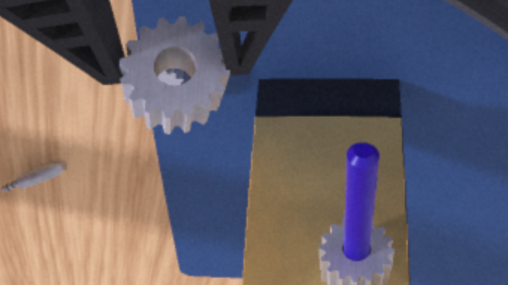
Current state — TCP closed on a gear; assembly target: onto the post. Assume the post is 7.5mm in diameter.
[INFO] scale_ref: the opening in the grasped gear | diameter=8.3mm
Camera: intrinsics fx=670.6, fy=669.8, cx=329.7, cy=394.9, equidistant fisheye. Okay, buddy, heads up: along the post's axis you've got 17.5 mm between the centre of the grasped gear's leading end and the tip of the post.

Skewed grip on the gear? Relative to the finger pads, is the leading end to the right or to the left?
left
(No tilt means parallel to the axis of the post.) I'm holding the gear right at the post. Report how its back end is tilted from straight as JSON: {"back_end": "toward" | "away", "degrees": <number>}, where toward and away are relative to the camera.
{"back_end": "toward", "degrees": 27}
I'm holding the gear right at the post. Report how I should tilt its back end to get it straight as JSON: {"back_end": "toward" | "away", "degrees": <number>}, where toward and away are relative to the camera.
{"back_end": "away", "degrees": 27}
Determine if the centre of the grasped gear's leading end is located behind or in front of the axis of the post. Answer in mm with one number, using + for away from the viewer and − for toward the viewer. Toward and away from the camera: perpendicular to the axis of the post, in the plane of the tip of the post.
11.4
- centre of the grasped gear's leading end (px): [173, 86]
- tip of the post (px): [363, 150]
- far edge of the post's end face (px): [361, 143]
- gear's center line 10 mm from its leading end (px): [174, 71]
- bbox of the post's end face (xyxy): [353, 143, 372, 158]
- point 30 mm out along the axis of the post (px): [369, 59]
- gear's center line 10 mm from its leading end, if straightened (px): [164, 54]
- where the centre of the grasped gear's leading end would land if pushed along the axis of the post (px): [188, 134]
